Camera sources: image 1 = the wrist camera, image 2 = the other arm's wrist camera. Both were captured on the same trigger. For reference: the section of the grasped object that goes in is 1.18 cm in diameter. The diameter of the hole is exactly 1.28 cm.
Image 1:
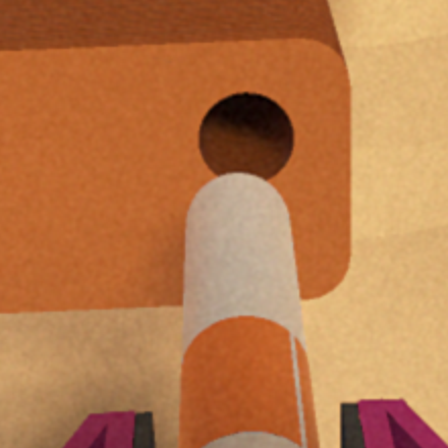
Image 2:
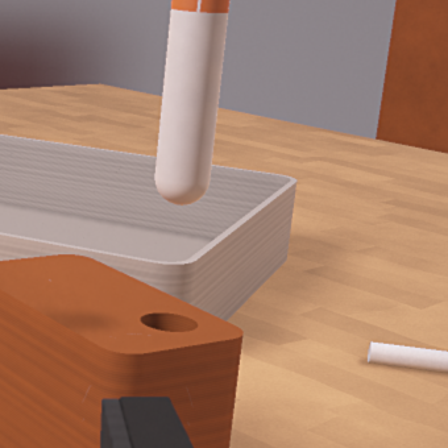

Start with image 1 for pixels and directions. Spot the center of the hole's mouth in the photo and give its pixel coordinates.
(246, 139)
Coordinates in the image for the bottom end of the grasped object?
(237, 207)
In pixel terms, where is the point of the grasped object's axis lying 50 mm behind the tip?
(247, 420)
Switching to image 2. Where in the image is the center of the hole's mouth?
(169, 322)
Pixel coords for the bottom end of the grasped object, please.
(179, 203)
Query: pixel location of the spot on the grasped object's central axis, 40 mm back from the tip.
(198, 17)
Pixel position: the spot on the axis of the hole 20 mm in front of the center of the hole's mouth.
(178, 235)
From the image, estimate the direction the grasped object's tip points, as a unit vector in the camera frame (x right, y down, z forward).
[-0.05, 0.96, 0.26]
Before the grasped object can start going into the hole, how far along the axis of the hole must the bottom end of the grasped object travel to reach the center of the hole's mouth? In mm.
26.5 mm
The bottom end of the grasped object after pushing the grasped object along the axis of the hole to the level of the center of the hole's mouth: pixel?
(167, 319)
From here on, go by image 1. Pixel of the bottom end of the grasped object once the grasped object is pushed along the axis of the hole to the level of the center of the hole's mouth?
(233, 132)
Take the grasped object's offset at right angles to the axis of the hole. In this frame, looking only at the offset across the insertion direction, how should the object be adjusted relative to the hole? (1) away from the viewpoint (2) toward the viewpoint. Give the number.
1
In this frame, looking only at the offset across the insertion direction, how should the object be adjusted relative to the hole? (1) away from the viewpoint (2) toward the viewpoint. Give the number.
1
